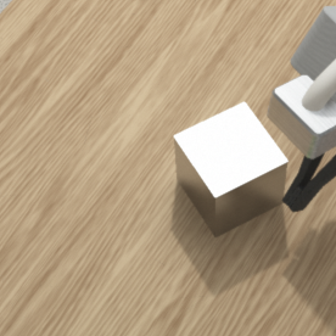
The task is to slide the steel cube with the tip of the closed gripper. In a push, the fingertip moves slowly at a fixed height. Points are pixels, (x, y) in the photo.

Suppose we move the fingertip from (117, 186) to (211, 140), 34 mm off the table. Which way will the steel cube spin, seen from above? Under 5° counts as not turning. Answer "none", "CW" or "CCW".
CW
